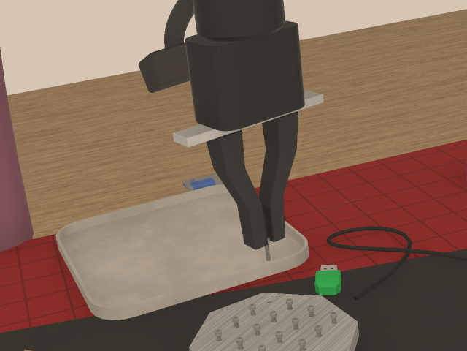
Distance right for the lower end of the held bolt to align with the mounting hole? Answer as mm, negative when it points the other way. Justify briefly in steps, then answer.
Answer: Tip at (268, 260), mounting hole at (269, 301)
Gap along the axis ≈ 32.6 mm
Pushed straight in, it lands at (273, 302)
Its miss has a component of 4.0 px right
Scale that way ≈ 1.45 px/mm
Offset = 4.0 / 1.45 = 2.8 mm
Final answer: -2.8
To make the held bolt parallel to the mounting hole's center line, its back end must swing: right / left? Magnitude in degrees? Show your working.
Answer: Tip at (268, 260)
10 mm back along its center line: (267, 246)
If it were straight, that would be at (267, 246)
The difference has a component of 0.0 px right
At about 1.49 px/mm, that's 0.0 / 1.49 = 0.0 mm
Its back end leans asin(0.0 / 10) = 0° that way
Final answer: 0 deg
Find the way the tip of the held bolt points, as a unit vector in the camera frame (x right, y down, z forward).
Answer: [0.11, 0.92, 0.37]
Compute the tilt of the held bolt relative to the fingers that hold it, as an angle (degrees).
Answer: 0
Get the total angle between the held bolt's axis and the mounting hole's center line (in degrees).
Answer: 0
